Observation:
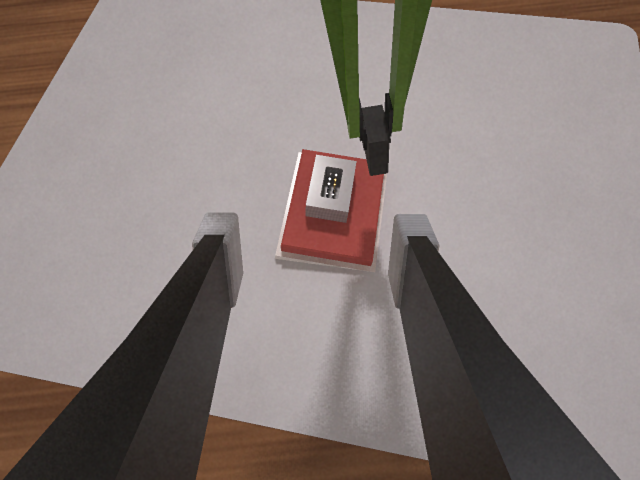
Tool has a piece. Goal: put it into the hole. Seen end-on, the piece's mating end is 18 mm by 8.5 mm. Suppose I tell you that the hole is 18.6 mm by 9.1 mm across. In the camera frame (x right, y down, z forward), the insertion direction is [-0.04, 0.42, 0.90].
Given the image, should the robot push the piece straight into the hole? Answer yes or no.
No. Swing the piece's back end 9° right, pivoting on its leading end. Turn it 16° clockwise, as seen from its back end. Shift the piece 18.9 mm left and 0.6 mm to the far side. Then push it straight in.
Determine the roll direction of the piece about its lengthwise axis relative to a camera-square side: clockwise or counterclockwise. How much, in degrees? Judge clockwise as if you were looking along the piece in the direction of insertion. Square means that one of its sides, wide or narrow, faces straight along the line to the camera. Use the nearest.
Counterclockwise, 10°
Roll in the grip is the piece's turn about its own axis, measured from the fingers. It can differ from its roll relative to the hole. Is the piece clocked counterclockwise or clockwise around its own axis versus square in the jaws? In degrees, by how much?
0°
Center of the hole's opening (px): [331, 182]
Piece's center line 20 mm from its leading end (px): [375, 129]
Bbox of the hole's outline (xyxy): [320, 166, 343, 199]
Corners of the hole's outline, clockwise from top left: [325, 166], [343, 168], [337, 199], [320, 196]
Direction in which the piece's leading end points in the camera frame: [0.11, 0.47, 0.87]
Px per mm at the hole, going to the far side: 1.7
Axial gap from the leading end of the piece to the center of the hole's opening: 26.7 mm
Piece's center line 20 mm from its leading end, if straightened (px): [382, 131]
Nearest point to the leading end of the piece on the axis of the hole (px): [335, 151]
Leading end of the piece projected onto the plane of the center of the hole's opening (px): [368, 190]
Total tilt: 9°
